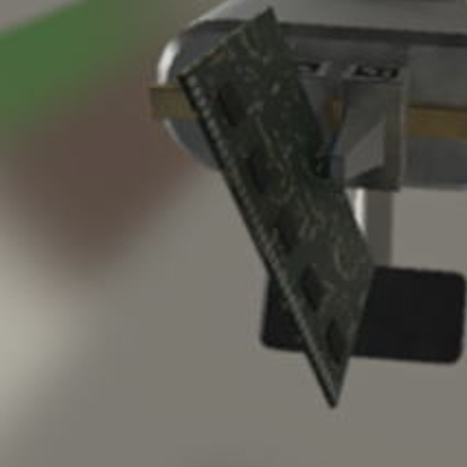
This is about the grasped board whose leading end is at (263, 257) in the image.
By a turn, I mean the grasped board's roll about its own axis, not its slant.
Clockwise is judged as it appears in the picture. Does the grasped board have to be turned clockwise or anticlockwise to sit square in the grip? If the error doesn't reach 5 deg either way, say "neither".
Clockwise

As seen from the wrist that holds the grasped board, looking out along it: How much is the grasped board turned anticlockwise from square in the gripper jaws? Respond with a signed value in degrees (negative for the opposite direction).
-22
